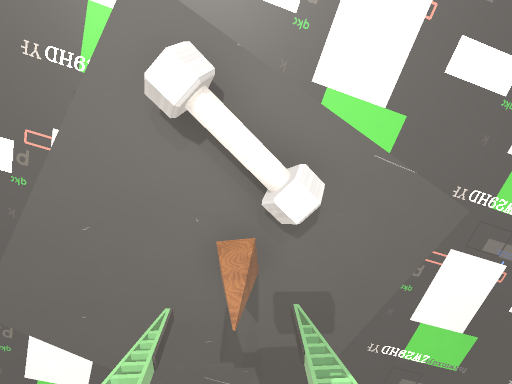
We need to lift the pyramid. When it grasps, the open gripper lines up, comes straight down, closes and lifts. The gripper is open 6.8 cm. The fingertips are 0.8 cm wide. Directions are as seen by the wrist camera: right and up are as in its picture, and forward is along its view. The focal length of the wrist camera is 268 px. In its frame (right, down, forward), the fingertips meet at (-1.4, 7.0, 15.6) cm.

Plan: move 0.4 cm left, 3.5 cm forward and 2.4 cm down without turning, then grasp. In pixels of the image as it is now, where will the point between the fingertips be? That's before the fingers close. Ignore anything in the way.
(231, 322)

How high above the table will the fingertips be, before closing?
9.4 cm

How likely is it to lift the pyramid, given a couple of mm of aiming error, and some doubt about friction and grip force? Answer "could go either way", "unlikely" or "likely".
likely

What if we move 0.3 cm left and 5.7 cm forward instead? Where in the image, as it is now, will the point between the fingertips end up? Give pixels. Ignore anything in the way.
(235, 279)

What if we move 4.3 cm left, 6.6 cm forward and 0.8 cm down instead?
(187, 286)
